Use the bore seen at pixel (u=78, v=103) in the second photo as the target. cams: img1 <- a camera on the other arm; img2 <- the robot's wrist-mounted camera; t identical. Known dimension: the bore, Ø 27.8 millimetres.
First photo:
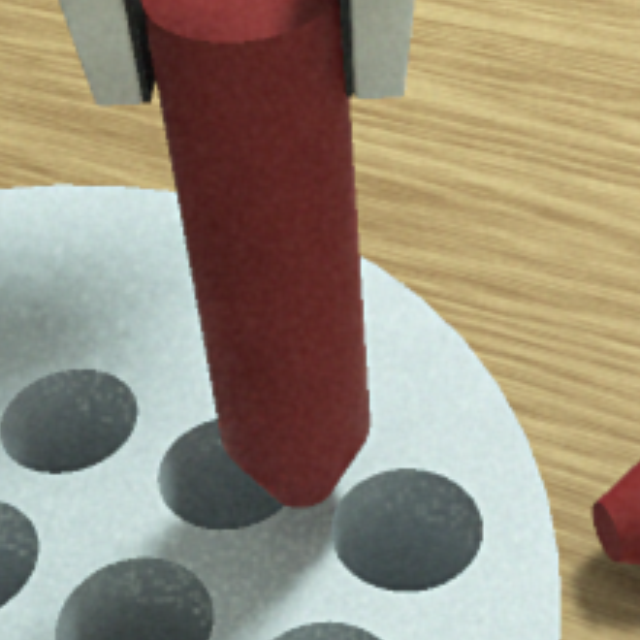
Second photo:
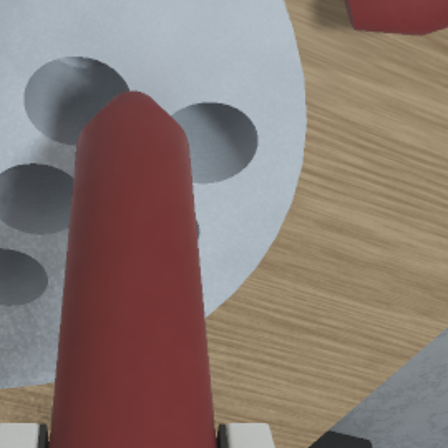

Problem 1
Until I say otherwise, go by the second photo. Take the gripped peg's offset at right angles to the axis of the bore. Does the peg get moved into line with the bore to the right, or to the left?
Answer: left

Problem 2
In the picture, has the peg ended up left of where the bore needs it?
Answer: No

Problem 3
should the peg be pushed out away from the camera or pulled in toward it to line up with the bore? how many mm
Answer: pulled in toward the camera, 1.6 mm
